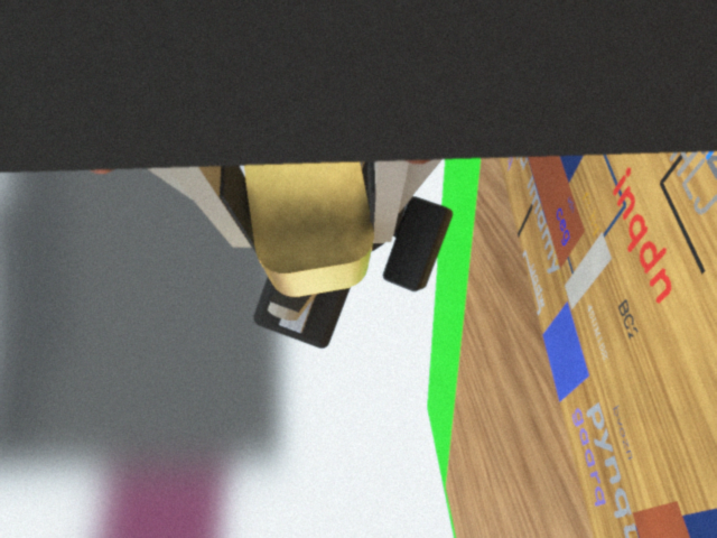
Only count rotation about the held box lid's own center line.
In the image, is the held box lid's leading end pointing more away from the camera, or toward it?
Away

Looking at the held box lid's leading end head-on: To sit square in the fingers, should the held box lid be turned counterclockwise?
Yes

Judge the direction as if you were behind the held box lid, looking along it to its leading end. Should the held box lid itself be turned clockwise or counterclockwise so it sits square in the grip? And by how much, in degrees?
Clockwise, 9°

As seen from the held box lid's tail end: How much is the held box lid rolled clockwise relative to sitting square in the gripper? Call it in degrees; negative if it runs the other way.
-9
